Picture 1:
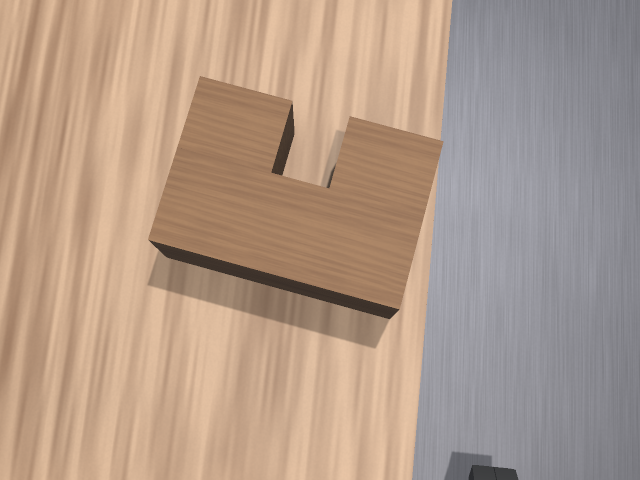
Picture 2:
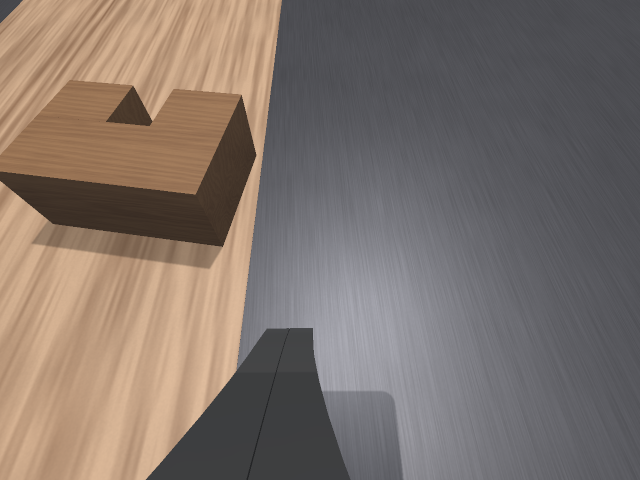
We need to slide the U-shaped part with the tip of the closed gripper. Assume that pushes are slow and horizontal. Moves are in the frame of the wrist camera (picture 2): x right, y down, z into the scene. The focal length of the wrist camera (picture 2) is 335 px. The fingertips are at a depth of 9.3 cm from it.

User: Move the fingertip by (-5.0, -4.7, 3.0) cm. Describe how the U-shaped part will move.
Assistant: It slides, and turns counterclockwise by about 10° (seen from above).

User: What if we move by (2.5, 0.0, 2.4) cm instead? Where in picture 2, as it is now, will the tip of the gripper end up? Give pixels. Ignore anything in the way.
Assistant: (366, 315)

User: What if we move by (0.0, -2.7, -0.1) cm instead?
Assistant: (290, 237)

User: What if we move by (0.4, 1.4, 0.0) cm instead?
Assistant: (306, 383)

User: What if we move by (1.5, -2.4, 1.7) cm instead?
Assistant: (340, 246)
